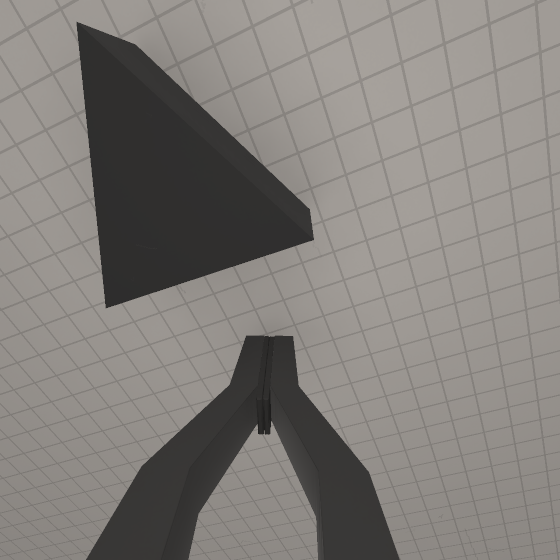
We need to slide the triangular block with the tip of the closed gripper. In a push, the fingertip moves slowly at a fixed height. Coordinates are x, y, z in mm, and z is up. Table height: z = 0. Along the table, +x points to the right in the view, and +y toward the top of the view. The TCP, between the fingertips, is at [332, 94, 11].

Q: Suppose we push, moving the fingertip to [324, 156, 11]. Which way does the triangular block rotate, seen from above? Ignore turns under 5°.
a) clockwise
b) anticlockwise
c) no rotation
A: b

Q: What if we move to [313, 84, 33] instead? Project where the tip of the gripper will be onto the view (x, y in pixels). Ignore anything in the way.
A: [215, 409]

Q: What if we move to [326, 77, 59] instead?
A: [243, 492]
